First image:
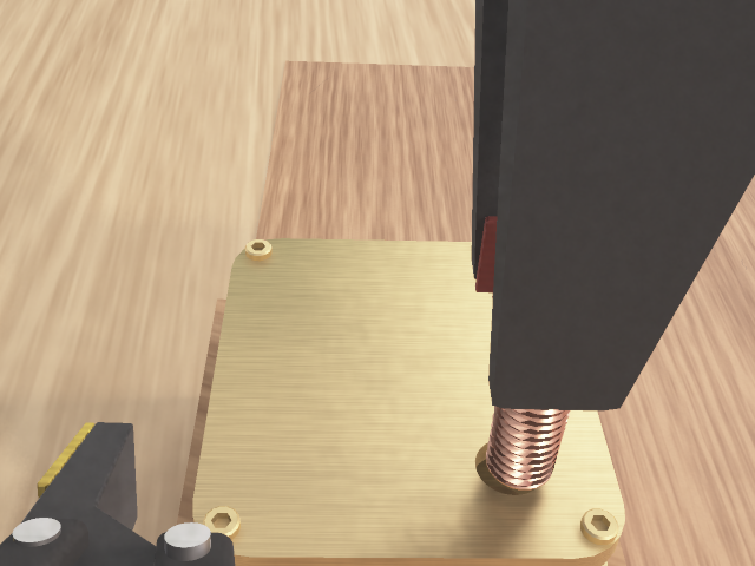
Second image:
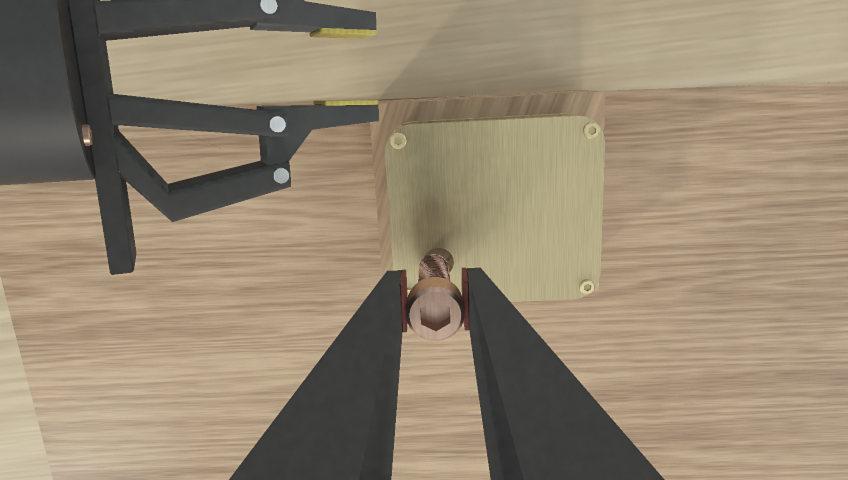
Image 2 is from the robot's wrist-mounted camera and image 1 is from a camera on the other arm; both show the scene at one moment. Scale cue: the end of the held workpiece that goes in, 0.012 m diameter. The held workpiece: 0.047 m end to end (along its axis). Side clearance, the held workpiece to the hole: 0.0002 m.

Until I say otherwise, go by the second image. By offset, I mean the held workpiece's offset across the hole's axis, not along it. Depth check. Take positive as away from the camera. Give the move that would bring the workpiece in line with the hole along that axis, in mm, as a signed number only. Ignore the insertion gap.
-0.9
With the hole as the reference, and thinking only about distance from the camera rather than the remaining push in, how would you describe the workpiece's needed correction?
Closer to the camera
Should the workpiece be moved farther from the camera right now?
No
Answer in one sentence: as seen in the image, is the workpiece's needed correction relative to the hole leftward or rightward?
Its needed correction is rightward.
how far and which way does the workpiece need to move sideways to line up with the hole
2.0 mm right
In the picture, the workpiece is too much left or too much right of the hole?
Too much left
